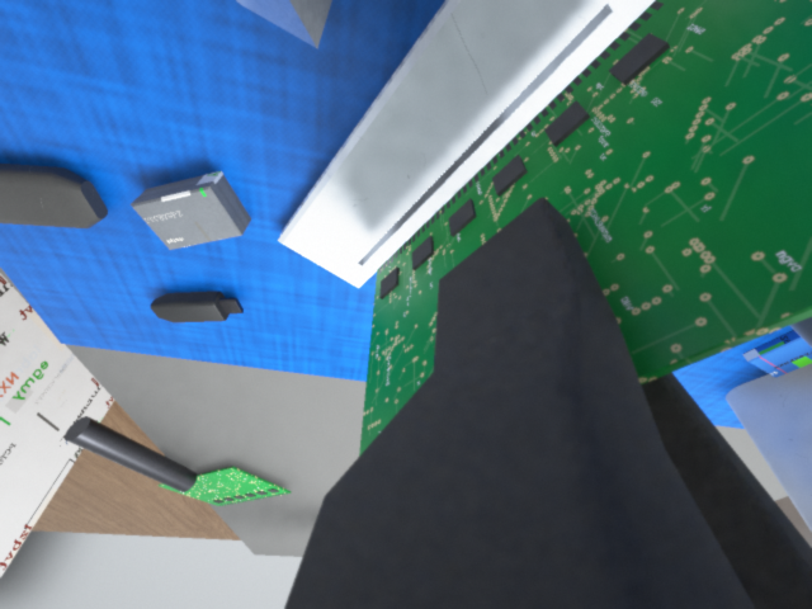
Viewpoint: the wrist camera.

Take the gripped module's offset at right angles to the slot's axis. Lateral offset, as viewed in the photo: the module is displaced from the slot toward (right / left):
Right
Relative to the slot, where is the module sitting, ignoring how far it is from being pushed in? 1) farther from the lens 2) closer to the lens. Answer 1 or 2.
2
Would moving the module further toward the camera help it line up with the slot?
No
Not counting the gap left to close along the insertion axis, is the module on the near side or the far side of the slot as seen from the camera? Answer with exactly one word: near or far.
near
